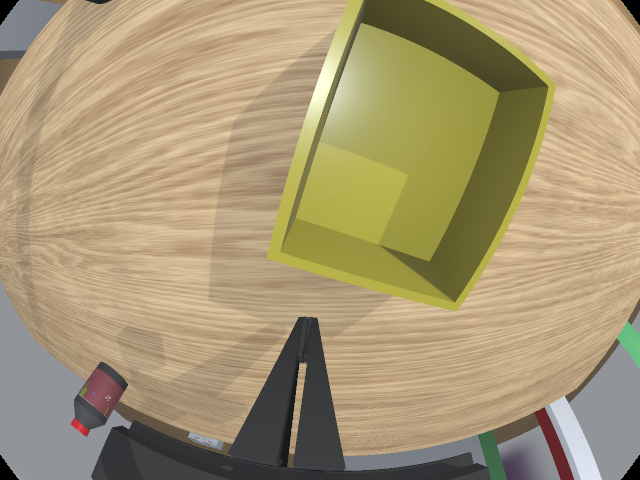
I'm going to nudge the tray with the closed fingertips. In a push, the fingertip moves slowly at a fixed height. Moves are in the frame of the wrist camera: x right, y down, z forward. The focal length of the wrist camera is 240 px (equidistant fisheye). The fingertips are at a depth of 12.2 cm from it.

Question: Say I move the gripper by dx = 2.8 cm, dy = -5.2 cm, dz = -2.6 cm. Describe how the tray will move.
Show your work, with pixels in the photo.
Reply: The push goes from (308, 321) to (372, 219).
In the photo, it goes mostly up.
The center of mass is at (414, 147).
The push's line passes through the center of mass.
Pushing up, through the center of mass, slides it with almost no turn.
Answer: It slides along with almost no turn.
